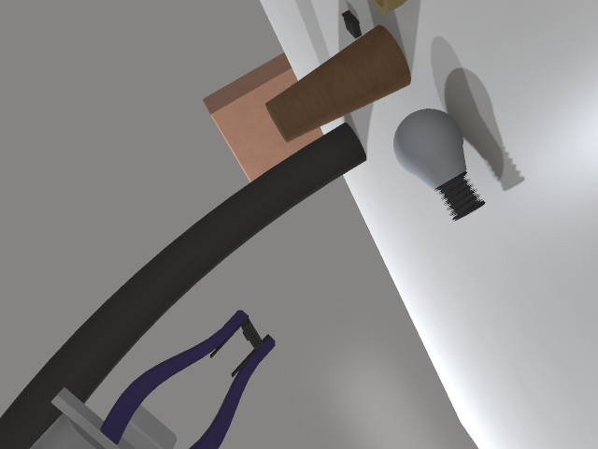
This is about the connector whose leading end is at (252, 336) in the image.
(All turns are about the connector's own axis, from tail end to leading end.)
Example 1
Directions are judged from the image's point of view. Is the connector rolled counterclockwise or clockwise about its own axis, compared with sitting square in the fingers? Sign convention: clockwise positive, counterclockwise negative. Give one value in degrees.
16

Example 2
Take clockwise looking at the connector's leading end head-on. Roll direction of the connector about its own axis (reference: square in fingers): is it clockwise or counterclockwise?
Clockwise

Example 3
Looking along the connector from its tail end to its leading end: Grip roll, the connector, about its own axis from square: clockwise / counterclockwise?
Counterclockwise
